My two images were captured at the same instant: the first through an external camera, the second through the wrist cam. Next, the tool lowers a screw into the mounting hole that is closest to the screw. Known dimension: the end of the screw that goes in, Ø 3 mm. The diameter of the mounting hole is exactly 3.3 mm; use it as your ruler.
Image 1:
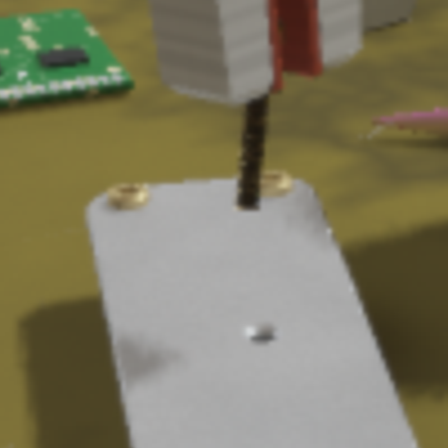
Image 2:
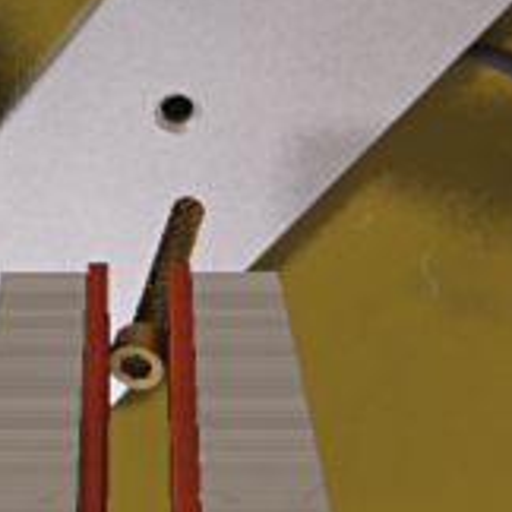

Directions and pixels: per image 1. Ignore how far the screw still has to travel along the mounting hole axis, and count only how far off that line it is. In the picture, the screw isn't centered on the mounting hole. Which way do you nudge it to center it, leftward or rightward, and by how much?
Rightward, 1.1 mm
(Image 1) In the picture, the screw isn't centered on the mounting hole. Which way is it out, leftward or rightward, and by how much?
Leftward, 1.1 mm
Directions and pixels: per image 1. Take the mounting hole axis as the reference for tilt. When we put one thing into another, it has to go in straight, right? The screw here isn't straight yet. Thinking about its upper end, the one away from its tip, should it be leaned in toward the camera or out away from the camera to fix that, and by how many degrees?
In toward the camera, 9 degrees.
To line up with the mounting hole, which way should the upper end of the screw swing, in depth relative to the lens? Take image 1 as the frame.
Toward the lens
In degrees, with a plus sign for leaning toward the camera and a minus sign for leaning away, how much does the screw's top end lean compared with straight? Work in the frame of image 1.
-9°
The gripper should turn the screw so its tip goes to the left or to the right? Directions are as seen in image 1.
So the tip goes to the right.
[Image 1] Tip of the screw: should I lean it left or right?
Right.
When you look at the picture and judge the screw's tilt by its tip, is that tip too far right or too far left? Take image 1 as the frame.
The tip is too far left.
